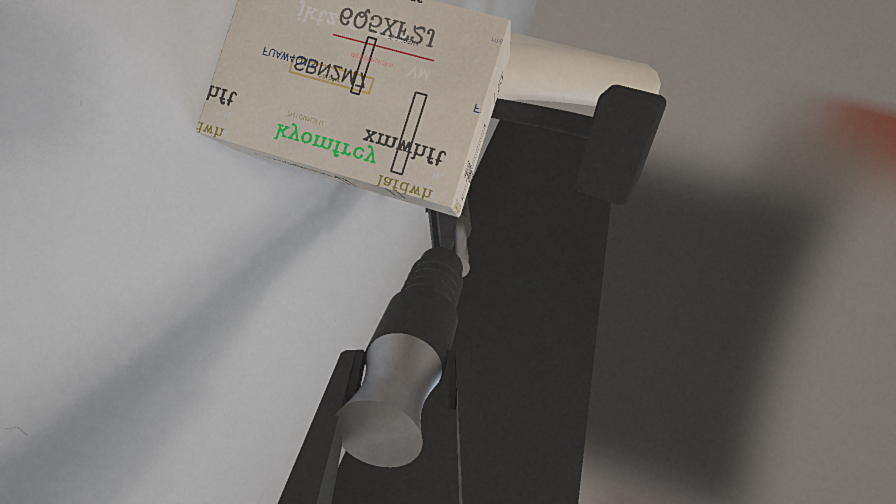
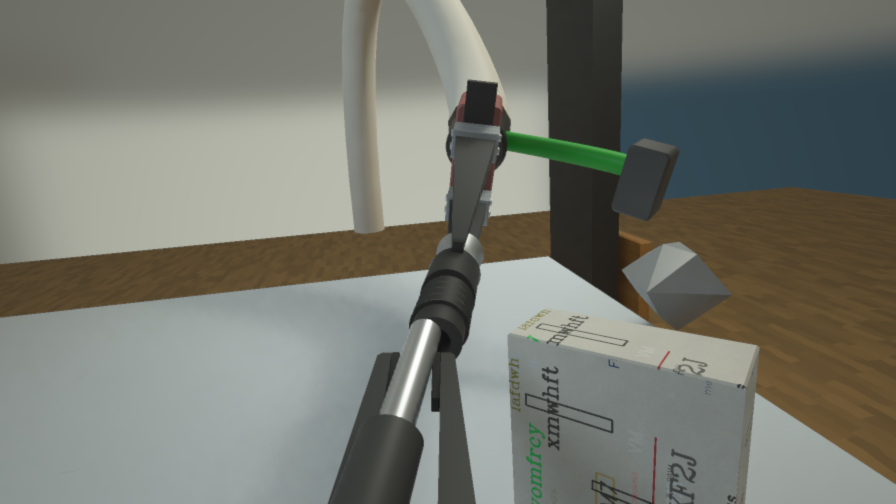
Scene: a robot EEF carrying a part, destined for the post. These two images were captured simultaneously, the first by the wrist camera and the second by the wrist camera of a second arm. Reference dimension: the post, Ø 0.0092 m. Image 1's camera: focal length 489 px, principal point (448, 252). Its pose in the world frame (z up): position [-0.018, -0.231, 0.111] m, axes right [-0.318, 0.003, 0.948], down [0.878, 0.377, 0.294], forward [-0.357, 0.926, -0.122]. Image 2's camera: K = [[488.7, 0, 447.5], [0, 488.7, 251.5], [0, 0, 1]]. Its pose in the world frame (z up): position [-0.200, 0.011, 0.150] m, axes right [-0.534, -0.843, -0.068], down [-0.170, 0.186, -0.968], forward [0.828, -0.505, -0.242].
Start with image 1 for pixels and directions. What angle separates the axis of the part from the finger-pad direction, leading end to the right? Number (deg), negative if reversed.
11

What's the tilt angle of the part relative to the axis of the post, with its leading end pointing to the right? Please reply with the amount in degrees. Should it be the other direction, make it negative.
11

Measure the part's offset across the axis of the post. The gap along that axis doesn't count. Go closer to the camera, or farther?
Farther.

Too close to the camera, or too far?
Too close.

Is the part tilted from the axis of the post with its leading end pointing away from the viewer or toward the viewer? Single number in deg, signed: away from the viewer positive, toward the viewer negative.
-1

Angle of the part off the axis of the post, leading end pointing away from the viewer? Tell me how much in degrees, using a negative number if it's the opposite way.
-1
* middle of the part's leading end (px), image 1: (441, 266)
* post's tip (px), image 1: (457, 268)
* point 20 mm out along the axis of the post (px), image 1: (459, 294)
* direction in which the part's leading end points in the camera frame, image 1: [0.17, -0.46, 0.87]
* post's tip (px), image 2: (425, 331)
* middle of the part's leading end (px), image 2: (435, 342)
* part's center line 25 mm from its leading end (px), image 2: (445, 307)
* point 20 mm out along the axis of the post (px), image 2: (437, 293)
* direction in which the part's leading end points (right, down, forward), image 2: [-0.12, 0.32, -0.94]
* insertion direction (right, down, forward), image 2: [-0.16, 0.49, -0.86]
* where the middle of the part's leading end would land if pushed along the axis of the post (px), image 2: (432, 350)
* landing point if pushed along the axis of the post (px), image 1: (441, 262)

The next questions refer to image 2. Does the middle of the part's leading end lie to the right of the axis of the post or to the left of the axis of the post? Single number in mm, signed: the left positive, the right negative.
-3.6
